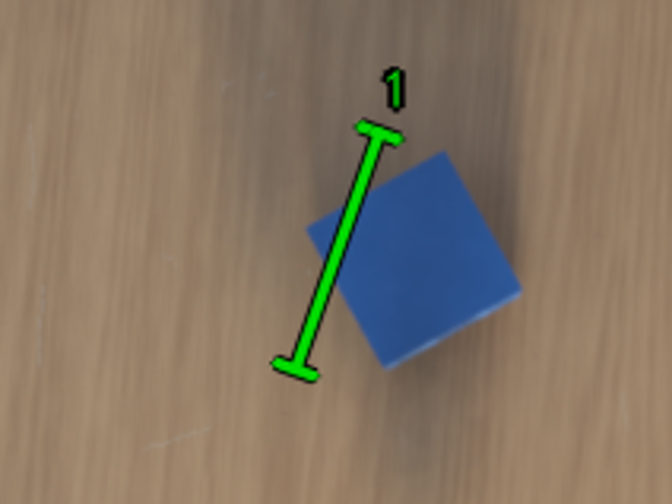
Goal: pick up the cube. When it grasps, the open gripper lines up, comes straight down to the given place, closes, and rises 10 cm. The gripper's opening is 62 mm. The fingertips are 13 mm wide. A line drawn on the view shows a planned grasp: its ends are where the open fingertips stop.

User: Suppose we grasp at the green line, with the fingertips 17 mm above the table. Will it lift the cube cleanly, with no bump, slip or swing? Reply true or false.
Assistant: false
